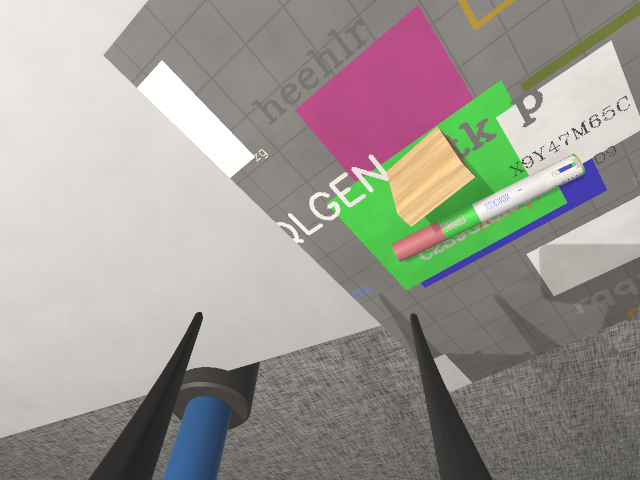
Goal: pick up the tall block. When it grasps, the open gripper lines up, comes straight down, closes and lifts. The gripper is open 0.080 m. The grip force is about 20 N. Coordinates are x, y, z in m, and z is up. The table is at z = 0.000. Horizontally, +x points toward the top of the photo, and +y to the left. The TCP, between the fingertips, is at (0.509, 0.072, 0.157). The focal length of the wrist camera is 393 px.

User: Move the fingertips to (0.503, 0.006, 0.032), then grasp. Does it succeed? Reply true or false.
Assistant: true

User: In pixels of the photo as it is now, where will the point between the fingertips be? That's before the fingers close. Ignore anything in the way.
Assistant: (418, 184)

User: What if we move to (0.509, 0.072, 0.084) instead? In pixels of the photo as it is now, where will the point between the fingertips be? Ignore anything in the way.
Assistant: (313, 216)

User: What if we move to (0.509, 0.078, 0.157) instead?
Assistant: (289, 315)

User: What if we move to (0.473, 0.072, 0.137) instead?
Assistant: (308, 338)

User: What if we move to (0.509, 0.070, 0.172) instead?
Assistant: (308, 346)
